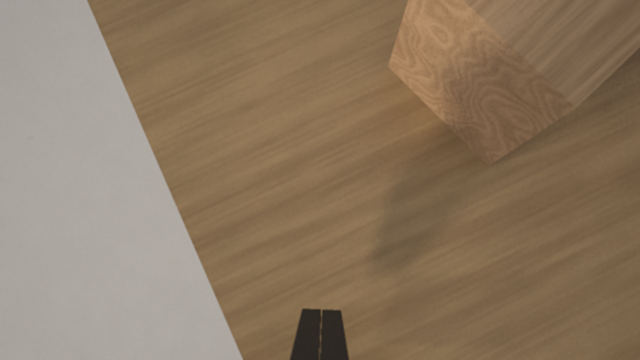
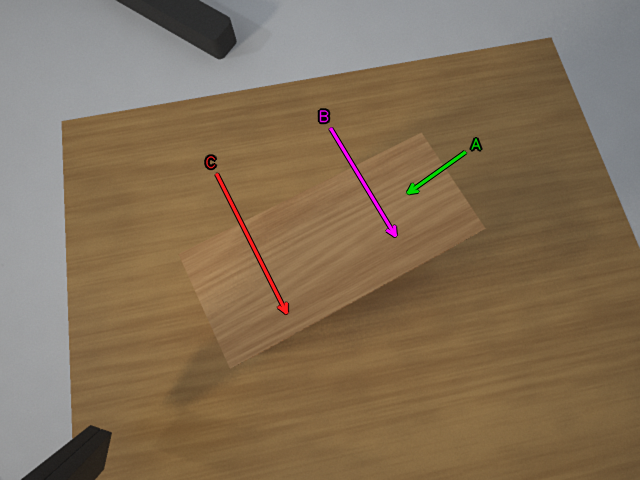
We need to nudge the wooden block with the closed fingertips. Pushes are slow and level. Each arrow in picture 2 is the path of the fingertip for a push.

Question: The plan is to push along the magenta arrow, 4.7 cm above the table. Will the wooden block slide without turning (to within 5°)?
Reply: No.
